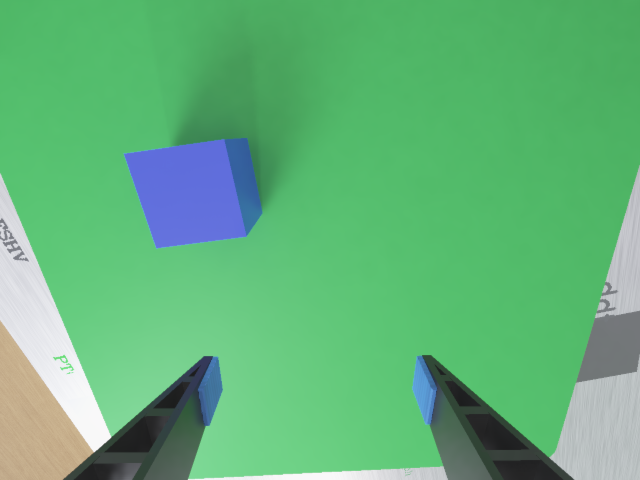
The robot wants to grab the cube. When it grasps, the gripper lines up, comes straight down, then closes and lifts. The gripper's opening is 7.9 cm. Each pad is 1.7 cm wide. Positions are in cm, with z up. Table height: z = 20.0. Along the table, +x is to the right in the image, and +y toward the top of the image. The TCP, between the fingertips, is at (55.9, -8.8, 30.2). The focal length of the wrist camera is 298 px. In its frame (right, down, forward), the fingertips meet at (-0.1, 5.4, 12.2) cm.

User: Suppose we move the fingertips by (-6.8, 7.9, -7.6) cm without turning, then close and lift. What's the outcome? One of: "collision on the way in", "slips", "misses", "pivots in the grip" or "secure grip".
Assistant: secure grip

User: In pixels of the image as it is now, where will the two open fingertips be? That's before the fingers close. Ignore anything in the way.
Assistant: (124, 158) and (266, 159)

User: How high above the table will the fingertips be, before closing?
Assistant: 2.5 cm
